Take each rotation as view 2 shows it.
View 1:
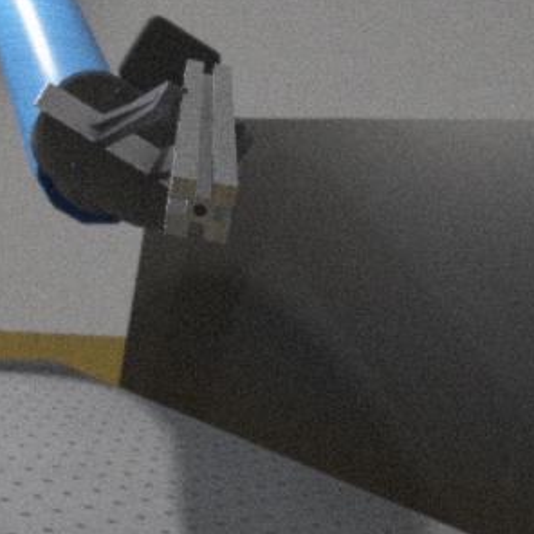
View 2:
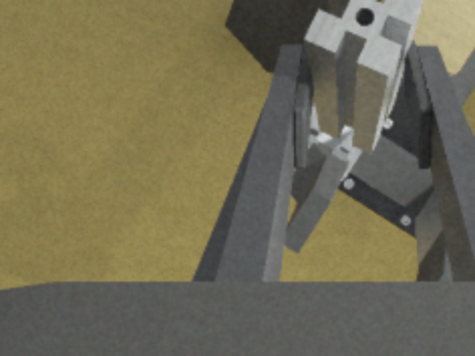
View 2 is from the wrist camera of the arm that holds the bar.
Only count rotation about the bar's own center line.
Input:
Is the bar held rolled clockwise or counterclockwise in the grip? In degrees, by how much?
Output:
Clockwise, 24 deg
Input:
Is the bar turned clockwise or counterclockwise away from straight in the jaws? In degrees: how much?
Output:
Clockwise, 24 deg
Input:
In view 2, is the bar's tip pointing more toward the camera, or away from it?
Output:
Away
